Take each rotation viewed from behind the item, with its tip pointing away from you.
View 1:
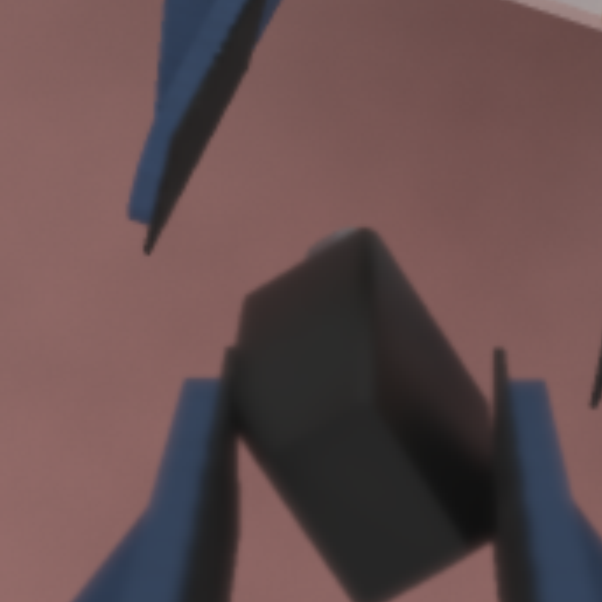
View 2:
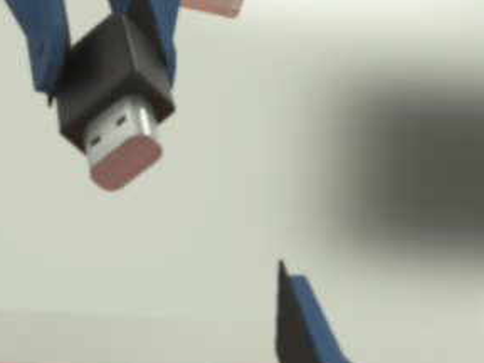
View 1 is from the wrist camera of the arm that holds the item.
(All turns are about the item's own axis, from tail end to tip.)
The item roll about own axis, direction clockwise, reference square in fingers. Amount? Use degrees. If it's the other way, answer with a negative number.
-32

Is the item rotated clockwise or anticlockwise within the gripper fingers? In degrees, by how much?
32 degrees anticlockwise
